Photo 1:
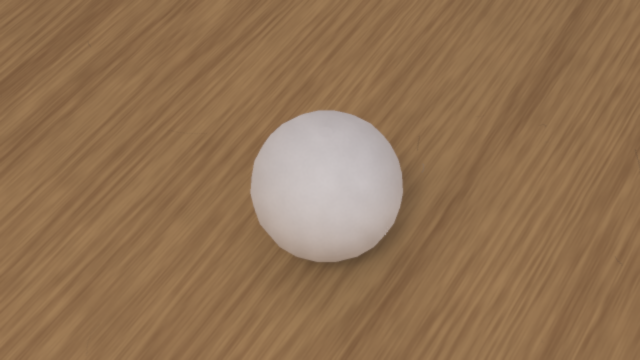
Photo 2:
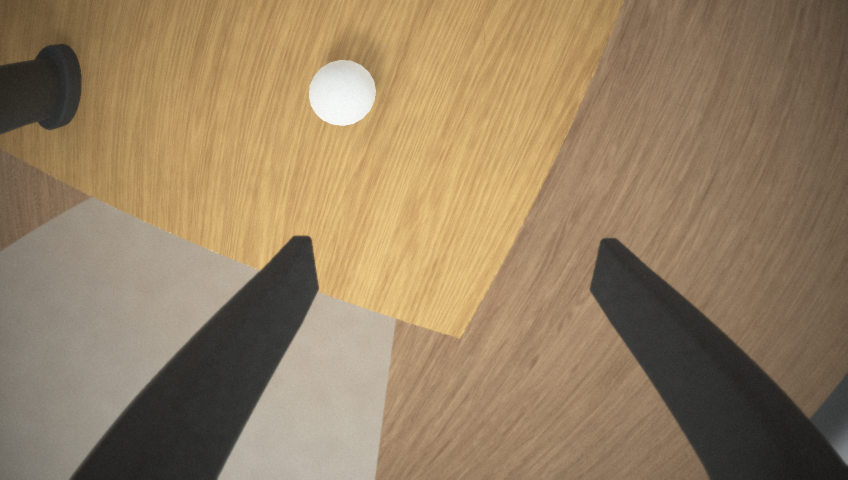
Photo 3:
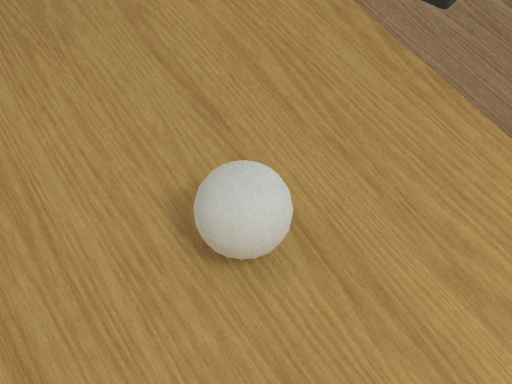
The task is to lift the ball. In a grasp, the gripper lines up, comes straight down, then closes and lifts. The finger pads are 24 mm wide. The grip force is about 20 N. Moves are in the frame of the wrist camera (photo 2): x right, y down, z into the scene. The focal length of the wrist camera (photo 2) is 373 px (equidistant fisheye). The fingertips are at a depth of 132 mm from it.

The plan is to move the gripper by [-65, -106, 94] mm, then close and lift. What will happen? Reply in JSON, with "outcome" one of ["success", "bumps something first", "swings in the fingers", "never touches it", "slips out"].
{"outcome": "success"}

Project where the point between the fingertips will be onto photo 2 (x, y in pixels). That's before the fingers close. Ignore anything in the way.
[343, 92]

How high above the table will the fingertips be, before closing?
26 mm

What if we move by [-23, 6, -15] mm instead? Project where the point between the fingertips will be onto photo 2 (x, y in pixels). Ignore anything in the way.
[389, 287]

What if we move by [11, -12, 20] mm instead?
[479, 232]

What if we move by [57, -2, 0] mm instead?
[602, 258]

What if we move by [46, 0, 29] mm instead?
[552, 261]

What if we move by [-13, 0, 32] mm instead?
[421, 261]

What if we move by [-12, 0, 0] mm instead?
[426, 266]

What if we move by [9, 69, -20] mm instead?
[484, 466]

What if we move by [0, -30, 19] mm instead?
[454, 189]
